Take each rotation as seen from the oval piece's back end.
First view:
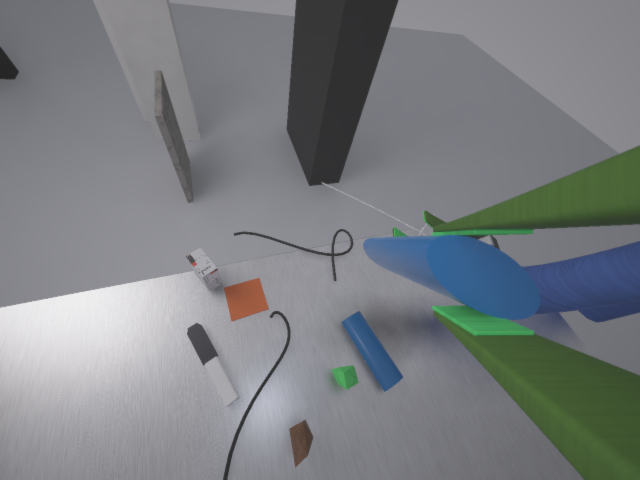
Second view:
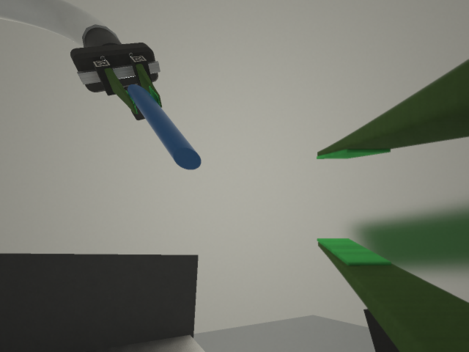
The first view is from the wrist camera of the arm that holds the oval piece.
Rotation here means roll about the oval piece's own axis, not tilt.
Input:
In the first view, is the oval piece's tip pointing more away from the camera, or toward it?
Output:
away
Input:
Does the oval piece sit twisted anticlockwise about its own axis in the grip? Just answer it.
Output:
no
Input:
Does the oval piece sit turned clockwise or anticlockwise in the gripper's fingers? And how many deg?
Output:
clockwise, 31 degrees
